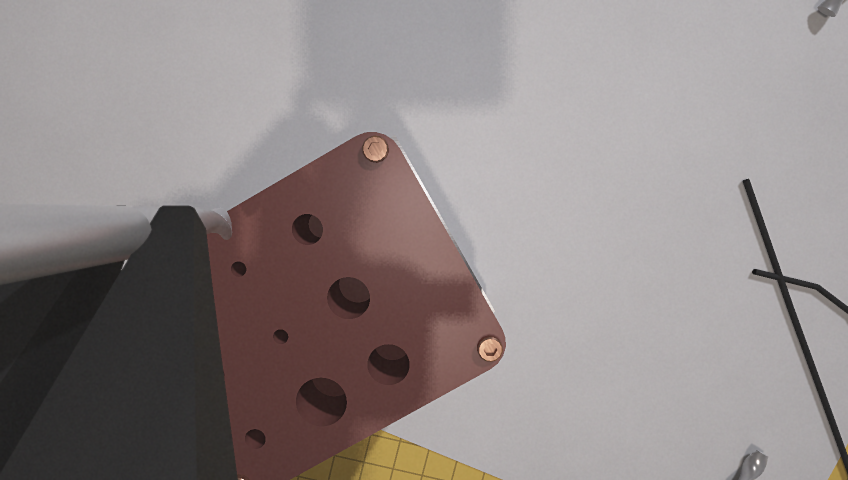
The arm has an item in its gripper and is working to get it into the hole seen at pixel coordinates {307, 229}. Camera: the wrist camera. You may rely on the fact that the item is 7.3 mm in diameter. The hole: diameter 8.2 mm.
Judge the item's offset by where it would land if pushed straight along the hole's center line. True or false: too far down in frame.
False
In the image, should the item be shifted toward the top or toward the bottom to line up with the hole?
Toward the bottom
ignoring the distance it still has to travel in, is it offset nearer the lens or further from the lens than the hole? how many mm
further from the lens, 13.4 mm
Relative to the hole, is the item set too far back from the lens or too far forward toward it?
Too far back from the lens, 13.4 mm.
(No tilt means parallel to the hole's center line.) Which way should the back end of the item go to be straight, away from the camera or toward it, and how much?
Away from the camera, 6 degrees.
